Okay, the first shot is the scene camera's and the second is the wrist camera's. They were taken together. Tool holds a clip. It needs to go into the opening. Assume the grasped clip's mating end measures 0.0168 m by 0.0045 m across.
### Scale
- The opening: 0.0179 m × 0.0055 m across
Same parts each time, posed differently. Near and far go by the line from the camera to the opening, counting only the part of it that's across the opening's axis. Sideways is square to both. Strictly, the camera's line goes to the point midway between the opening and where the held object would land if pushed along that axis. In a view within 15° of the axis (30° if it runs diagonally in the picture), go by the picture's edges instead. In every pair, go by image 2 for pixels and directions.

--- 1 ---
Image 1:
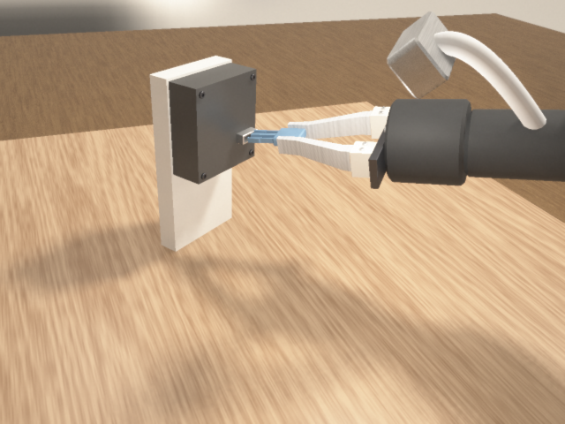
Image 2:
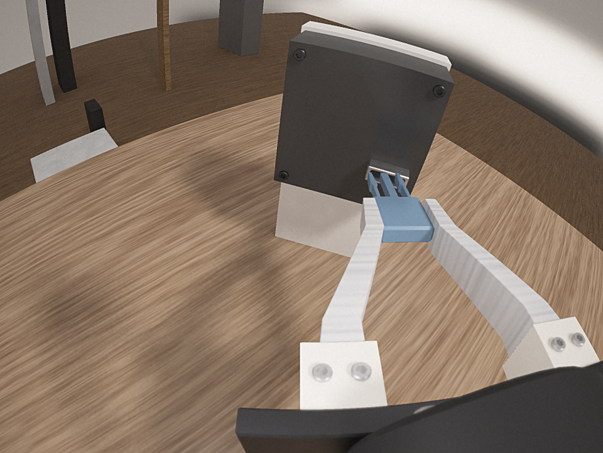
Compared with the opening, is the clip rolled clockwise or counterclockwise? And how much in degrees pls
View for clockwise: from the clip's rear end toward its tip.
counterclockwise, 8.8°

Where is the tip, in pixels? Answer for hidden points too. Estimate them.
(383, 176)

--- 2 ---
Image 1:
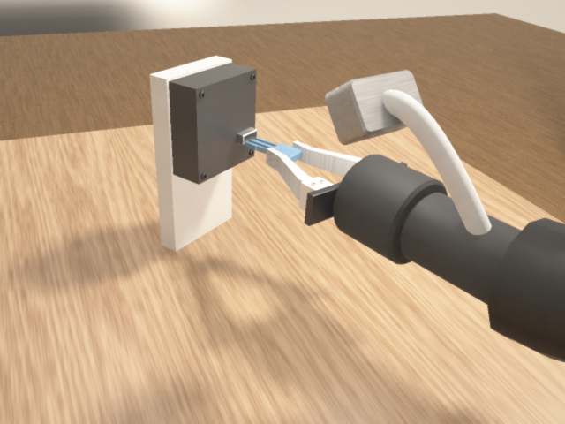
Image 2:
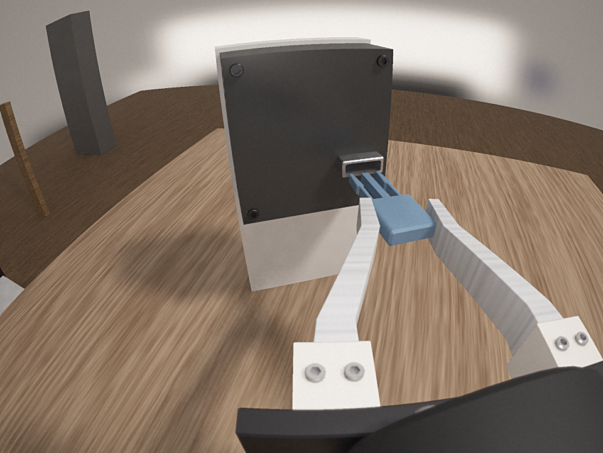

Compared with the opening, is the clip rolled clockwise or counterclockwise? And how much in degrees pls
clockwise, 2.1°

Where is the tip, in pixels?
(363, 176)
